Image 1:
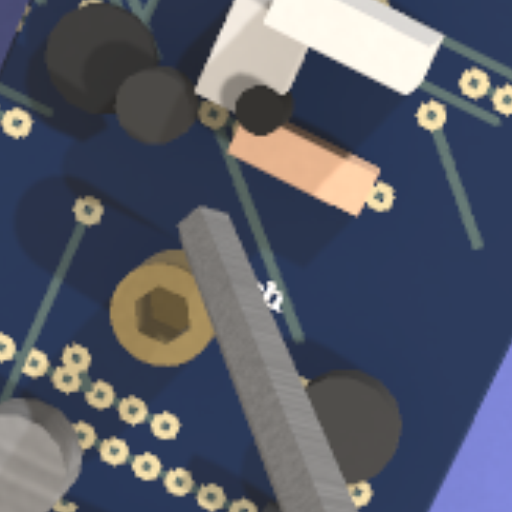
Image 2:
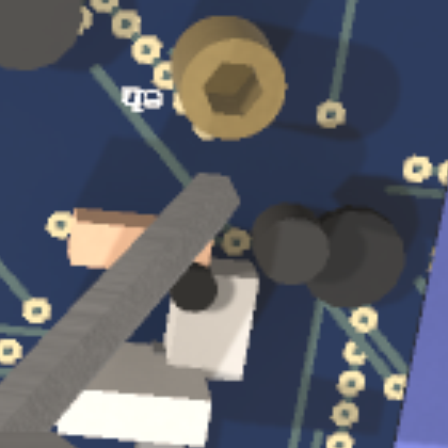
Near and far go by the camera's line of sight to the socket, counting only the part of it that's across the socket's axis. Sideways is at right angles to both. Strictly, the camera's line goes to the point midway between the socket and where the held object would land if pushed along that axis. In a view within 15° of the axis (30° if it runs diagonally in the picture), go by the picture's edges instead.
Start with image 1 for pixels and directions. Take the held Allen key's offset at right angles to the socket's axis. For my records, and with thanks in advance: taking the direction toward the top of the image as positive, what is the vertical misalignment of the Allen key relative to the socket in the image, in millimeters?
+5.9 mm
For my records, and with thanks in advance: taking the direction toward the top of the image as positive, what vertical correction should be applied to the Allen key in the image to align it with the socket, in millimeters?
-5.9 mm
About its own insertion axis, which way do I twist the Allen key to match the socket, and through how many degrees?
Clockwise, through 6 degrees.
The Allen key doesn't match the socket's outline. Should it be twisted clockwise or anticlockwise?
clockwise
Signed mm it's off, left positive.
-3.6 mm
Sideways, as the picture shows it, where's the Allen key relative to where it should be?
Too far right
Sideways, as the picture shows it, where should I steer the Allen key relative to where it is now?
Further left
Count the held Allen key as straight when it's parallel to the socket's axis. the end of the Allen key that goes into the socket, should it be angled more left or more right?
right
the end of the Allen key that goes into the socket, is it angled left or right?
left
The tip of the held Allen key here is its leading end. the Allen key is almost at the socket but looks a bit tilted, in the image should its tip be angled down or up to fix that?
its tip should be angled down.
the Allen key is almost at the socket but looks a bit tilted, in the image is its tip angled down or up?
its tip is angled up.
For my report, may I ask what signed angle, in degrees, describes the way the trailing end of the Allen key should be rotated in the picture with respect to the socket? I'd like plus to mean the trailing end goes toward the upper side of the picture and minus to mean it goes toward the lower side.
+11°
